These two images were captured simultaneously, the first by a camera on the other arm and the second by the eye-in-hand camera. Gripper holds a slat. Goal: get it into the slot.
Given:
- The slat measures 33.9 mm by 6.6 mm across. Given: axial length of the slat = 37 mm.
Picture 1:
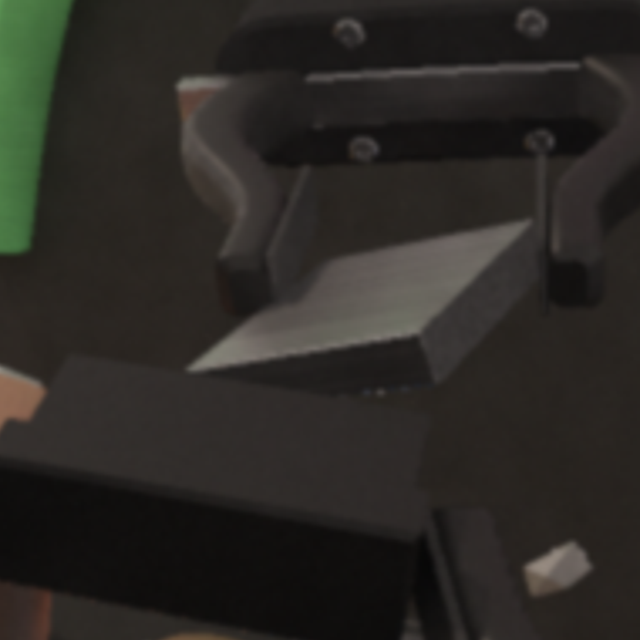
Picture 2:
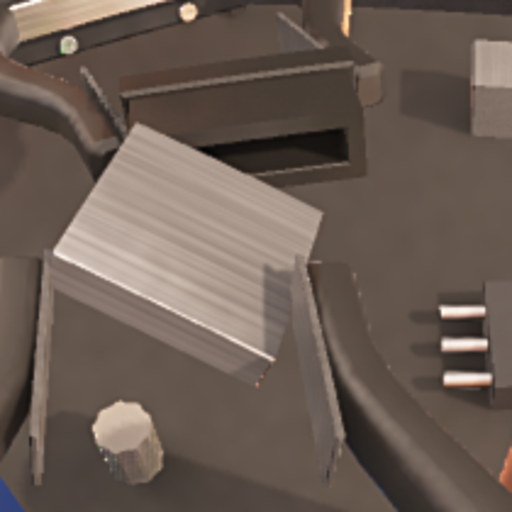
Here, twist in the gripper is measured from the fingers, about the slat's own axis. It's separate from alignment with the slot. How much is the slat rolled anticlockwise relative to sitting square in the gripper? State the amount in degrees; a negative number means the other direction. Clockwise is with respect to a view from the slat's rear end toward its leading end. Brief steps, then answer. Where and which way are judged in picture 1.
Across its leading end, its midline runs from (296, 351) to (315, 401)
Square in the fingers, that would run from (302, 351) to (308, 401)
So it's rolled about 16° clockwise
Answer: -16
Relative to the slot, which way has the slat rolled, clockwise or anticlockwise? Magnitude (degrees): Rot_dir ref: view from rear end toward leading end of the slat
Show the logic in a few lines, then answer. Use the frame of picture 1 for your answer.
Across its leading end, its midline runs from (296, 351) to (315, 401)
Matched to the slot, that would run from (308, 352) to (303, 399)
So it's rolled about 28° clockwise
Answer: clockwise, 28°
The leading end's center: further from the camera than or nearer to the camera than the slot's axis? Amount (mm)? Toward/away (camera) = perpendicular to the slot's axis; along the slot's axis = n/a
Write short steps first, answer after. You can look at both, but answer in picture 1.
Picture 1: leading end at (305, 376), slot at (243, 433)
Picture 2: leading end at (223, 180), slot at (250, 158)
Let g be the gap along the axis, d the offset away from picture 1's camera, and s the offset to the right in picture 1
s ≈ 4.5 mm
In picture 1 it looks 9.0 mm out along the axis: 0.58 g - 0.82 d + 0.02 s = 9.0
In picture 2 it looks 2.9 mm out along the axis: 0.51 g + 0.84 d + 0.16 s = 2.9
Solving: g = 10.2 mm, d = -3.6 mm
Answer: nearer, 3.6 mm
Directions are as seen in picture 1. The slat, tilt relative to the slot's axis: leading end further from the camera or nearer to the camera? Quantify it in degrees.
further, 5°
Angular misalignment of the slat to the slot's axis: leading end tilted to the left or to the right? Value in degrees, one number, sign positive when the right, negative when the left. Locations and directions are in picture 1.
-18
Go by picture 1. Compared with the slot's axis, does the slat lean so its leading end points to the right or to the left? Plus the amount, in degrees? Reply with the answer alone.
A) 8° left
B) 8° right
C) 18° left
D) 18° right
C
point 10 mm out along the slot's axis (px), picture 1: (260, 389)
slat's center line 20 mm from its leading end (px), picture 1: (380, 309)
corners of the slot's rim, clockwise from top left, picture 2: (150, 155), (345, 128), (347, 162), (157, 188)
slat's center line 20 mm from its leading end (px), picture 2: (189, 251)
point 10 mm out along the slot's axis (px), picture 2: (255, 188)
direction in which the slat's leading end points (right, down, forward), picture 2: [0.36, -0.65, 0.67]
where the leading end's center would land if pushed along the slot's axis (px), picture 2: (219, 149)
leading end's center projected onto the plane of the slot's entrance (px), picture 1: (289, 422)
